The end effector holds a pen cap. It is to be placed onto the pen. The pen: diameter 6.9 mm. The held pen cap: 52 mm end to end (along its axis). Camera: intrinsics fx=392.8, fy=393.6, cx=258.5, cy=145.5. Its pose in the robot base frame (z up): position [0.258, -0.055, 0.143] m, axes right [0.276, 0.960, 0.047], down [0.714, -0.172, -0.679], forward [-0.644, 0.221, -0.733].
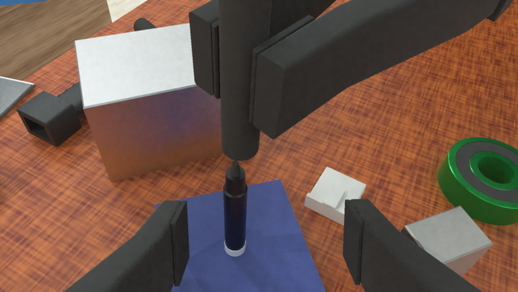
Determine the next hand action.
Swing the pen cap's rear end 3° further from the camera, pivoting on its leading end. Shift the pen cap 1.4 mm to the left and 2.6 mm nearer to the camera. Then guide it straight on.
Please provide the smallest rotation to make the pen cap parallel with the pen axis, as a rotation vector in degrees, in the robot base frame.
[0, -3, 0]
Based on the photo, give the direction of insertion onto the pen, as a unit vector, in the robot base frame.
[0.00, 0.00, -1.00]
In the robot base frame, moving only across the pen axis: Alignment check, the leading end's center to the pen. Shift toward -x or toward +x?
+x
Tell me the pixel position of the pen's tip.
(235, 162)
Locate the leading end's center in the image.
(240, 146)
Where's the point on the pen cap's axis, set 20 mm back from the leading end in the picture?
(241, 98)
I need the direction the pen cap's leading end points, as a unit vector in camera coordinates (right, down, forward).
[-0.06, 0.64, 0.76]
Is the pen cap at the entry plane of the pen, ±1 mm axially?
No
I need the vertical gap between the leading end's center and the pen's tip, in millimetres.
4.6
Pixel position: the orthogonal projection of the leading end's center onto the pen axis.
(235, 153)
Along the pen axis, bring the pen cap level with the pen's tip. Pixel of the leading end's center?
(239, 156)
